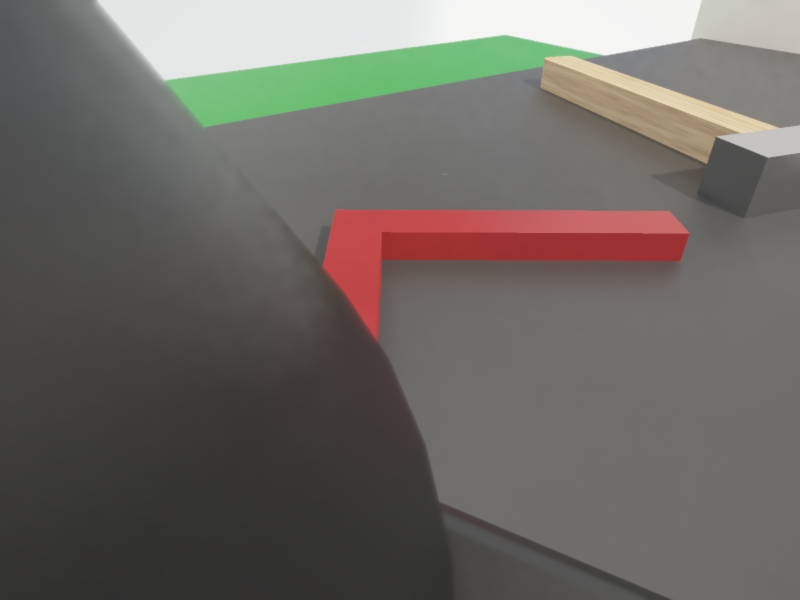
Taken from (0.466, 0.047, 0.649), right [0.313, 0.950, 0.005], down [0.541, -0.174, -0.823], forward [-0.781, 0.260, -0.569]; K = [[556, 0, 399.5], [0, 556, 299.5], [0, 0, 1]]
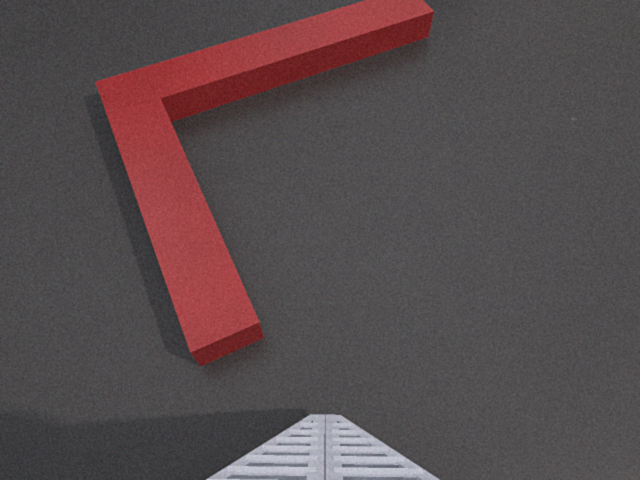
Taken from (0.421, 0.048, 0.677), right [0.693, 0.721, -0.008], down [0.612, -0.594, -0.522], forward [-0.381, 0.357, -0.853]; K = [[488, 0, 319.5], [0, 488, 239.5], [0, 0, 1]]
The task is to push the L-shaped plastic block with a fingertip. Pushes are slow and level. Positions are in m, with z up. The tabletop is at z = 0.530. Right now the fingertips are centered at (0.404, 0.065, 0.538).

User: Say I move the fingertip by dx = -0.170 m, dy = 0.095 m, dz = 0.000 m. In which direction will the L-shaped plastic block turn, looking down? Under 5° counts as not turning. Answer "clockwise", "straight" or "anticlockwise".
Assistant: straight

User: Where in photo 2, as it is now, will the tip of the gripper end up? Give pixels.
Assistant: (217, 8)
